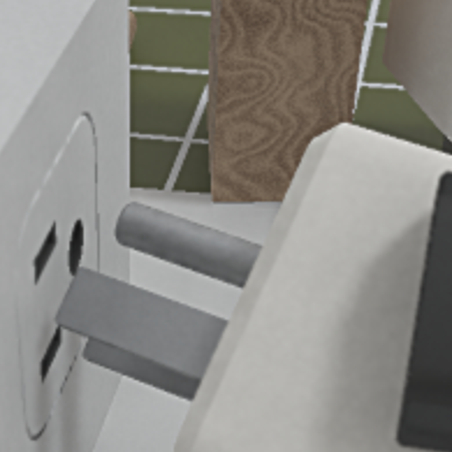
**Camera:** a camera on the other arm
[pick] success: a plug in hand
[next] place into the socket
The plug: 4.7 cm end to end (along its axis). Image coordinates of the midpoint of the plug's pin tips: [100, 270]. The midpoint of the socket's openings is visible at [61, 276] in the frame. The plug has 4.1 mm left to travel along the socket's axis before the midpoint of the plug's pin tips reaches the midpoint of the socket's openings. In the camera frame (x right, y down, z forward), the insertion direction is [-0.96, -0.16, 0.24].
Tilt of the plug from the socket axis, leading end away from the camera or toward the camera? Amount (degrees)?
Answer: away, 6 degrees
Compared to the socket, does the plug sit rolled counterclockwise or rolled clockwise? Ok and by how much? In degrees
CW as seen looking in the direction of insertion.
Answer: counterclockwise, 38 degrees
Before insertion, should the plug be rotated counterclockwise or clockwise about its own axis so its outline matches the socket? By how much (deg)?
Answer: clockwise, 38 degrees
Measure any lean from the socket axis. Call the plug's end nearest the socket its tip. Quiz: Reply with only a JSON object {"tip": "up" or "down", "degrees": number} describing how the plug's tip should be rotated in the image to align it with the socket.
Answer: {"tip": "down", "degrees": 13}
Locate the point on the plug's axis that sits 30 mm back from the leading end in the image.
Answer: [368, 369]
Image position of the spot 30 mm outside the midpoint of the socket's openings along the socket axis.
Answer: [345, 311]
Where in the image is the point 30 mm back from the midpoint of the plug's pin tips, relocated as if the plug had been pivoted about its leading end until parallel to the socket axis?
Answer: [388, 305]
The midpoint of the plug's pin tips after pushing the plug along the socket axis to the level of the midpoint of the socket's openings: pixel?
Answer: [63, 266]
